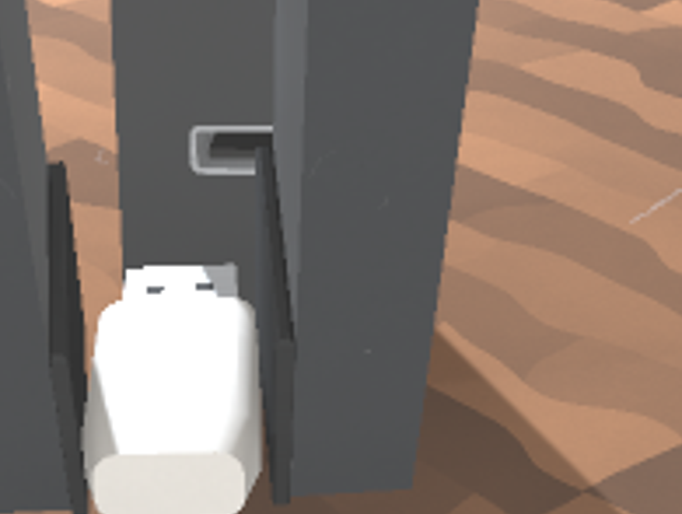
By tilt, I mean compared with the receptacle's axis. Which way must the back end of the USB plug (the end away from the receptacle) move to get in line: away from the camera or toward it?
Away from the camera

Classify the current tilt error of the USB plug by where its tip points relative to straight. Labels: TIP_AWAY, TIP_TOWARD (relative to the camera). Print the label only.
TIP_AWAY

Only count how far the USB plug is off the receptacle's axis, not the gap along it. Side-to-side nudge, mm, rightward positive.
2.3 mm

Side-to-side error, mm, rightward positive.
-2.3 mm

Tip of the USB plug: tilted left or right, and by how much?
Left by 6°

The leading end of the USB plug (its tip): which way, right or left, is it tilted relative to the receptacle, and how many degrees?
Left, 6°

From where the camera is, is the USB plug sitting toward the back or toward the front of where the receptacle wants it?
front

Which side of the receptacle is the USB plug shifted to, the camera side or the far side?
The camera side, 1.3 mm.
